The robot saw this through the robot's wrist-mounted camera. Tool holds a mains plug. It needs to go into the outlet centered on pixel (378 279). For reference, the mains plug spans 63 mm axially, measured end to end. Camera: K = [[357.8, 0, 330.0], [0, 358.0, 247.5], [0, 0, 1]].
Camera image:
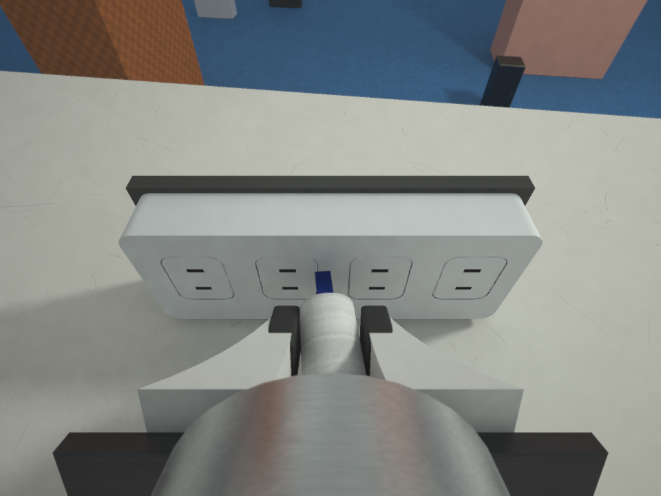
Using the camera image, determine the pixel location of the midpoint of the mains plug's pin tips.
(322, 282)
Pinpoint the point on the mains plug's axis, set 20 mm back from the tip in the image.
(327, 322)
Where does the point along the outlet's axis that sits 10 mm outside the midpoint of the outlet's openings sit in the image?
(380, 300)
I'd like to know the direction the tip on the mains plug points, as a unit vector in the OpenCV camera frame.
[-0.10, -0.67, 0.73]
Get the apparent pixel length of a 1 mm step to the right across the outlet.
2.4
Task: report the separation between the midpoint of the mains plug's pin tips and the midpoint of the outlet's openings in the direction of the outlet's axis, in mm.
2.5 mm
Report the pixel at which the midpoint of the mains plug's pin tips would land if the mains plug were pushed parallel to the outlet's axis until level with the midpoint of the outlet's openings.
(323, 277)
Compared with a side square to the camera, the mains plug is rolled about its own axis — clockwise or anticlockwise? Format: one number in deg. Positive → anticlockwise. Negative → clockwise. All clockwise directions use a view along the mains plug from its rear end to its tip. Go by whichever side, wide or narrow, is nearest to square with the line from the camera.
-3
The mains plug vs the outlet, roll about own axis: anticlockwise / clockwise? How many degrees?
0 degrees
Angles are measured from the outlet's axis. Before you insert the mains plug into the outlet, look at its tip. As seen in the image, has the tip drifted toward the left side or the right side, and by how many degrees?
The left side, 6 degrees
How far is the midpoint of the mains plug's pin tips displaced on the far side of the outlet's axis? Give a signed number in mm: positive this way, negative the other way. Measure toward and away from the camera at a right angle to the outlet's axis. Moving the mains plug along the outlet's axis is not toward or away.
-3.2
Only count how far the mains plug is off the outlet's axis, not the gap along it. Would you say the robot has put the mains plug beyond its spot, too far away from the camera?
No
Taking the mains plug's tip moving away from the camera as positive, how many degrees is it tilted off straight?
7°
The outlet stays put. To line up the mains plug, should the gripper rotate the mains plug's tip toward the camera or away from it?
Rotate the tip 7° toward the camera.
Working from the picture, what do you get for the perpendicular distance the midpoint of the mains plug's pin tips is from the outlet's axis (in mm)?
23.3 mm
